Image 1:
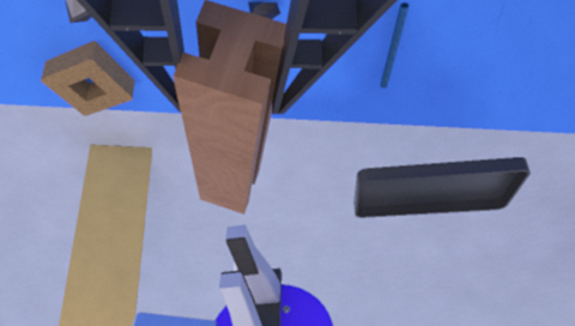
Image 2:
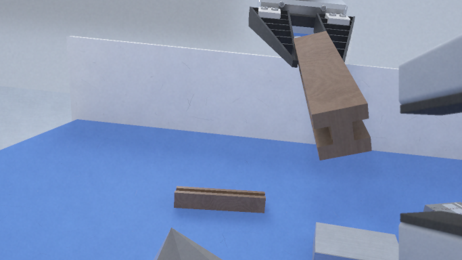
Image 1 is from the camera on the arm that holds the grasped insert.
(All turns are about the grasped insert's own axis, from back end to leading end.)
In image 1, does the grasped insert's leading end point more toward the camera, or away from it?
away

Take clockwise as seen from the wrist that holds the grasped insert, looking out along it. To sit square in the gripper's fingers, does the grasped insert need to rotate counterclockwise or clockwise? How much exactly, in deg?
counterclockwise, 17.9°

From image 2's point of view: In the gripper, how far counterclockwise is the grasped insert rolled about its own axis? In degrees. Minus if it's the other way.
+17.9
